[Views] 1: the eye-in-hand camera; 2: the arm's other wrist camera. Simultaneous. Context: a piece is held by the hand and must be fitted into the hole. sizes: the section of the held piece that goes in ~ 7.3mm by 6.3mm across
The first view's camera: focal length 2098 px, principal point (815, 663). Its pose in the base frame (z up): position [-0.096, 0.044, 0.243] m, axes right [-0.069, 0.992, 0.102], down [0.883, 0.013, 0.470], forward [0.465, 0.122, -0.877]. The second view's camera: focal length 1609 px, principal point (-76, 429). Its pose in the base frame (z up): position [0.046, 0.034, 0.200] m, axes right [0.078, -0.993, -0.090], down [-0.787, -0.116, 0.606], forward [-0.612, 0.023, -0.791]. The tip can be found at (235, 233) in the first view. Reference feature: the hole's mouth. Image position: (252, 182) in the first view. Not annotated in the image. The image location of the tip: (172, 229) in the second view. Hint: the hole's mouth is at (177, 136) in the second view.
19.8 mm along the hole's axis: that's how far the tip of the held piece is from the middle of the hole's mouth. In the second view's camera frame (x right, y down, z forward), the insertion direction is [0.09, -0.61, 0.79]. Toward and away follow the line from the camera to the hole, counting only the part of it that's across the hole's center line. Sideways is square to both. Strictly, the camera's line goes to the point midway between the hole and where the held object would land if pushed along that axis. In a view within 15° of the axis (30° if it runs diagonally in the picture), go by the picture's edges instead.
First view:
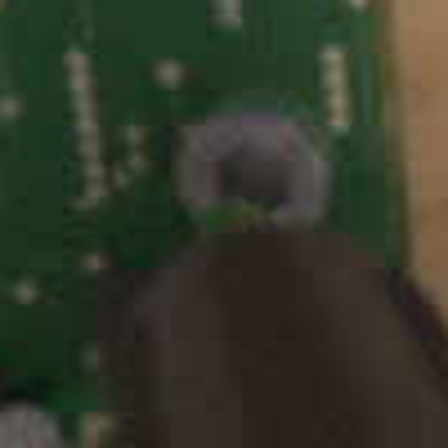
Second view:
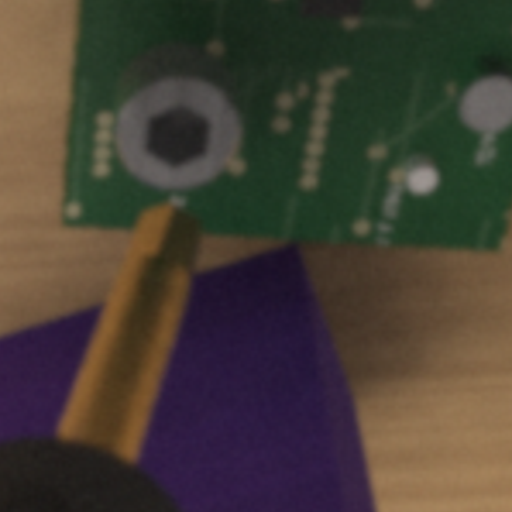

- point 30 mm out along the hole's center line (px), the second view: (188, 277)
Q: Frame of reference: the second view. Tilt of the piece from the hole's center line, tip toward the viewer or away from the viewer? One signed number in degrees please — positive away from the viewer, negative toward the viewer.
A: -2
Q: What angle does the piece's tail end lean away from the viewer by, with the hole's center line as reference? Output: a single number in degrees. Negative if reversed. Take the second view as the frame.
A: 2
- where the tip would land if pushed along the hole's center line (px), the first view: (263, 174)
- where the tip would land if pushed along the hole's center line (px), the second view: (166, 141)
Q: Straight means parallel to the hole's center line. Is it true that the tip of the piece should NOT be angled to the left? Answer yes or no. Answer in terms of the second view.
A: no
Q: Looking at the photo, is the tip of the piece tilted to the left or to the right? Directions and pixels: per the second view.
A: To the right.
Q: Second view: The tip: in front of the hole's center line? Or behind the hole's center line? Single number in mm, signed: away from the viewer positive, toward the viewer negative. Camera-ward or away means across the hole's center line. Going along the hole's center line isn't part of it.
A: 0.5
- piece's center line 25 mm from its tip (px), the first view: (257, 298)
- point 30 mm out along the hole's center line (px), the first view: (205, 275)
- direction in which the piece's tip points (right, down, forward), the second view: [0.30, -0.63, 0.72]
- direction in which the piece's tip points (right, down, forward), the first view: [-0.31, -0.39, 0.87]
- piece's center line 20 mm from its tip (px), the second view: (132, 344)
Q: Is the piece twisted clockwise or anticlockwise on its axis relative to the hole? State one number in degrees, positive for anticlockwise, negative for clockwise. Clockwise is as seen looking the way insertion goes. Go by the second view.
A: 1
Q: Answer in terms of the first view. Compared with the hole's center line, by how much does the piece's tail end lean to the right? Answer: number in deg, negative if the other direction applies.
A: 8
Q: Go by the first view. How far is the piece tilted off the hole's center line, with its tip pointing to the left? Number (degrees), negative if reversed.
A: 8
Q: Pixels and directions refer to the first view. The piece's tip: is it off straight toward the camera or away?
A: Away, by 10°.
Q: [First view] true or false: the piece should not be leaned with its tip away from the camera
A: true
